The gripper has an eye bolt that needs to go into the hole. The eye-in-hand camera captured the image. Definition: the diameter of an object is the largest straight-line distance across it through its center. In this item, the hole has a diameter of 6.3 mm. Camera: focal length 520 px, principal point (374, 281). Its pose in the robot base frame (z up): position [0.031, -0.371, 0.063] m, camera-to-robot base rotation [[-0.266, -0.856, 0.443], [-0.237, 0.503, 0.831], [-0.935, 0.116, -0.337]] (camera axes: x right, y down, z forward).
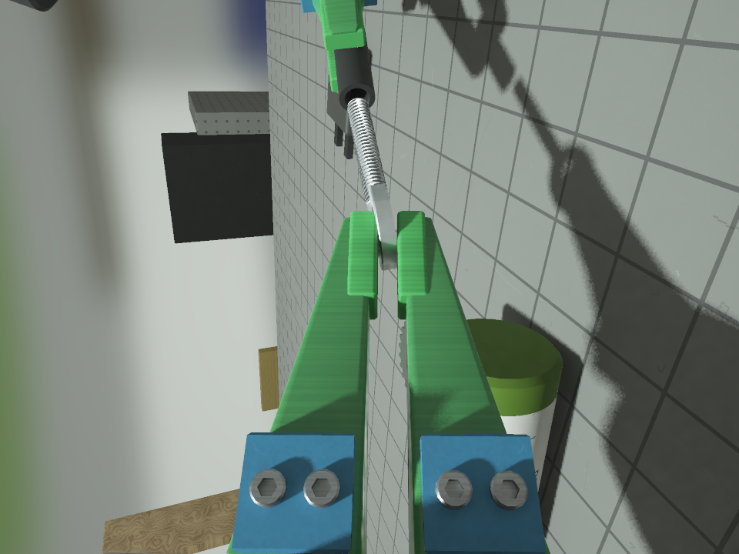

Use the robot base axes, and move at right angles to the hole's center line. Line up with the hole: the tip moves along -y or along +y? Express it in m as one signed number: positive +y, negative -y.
0.0023

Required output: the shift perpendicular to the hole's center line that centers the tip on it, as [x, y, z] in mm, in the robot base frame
[-0.1, 2.3, -0.8]

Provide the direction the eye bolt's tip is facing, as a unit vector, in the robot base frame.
[0.99, 0.01, -0.12]

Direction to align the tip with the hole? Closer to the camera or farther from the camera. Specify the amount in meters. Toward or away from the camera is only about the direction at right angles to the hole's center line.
Farther, 0.0025 m

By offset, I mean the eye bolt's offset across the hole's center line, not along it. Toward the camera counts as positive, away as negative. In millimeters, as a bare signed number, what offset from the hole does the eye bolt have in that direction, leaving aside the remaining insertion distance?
2.5

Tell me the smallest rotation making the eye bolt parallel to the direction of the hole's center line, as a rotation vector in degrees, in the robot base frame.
[0, 3, -1]

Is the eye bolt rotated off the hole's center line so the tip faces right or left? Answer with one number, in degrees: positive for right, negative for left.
-3.0

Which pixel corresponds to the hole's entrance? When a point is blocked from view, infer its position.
(357, 98)

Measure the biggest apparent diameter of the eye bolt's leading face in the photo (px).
21 px

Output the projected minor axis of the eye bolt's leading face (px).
17 px

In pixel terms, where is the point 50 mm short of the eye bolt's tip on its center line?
(389, 259)

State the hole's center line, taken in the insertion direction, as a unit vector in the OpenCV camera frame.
[-0.11, -0.86, 0.49]

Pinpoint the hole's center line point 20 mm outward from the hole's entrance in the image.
(364, 151)

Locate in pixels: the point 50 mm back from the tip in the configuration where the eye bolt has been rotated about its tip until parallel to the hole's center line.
(377, 261)

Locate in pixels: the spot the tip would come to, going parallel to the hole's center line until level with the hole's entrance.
(356, 91)
